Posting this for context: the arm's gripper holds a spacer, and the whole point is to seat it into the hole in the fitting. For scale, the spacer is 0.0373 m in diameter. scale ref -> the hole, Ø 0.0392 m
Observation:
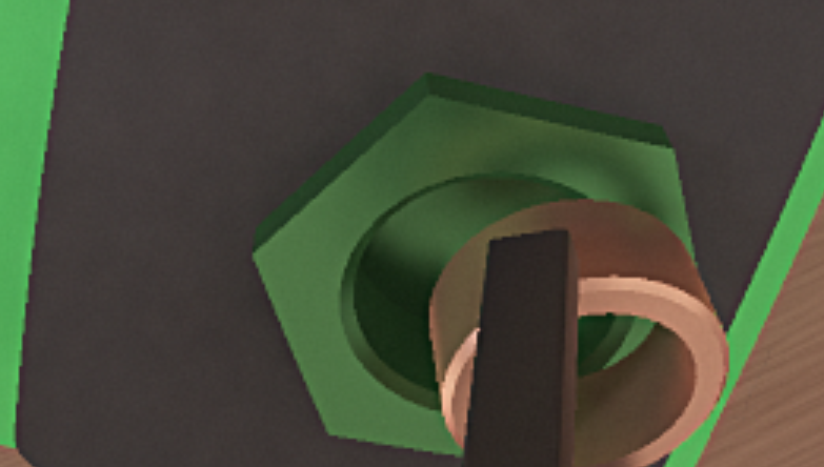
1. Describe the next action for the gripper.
Swing the spacer's tail end 5° towards the camera, pivoting on its leading end. Shift the spacer 10 mm left and 1 mm away from the camera. Then guide it straight in.
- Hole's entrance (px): (491, 303)
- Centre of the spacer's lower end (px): (565, 308)
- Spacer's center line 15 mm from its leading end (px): (586, 383)
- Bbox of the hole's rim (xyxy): [354, 186, 626, 406]
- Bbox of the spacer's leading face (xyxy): [430, 199, 696, 403]
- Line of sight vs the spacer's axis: 42°
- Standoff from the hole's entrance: 7 mm
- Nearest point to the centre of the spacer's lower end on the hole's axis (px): (496, 332)
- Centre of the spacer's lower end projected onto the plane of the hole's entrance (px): (557, 280)
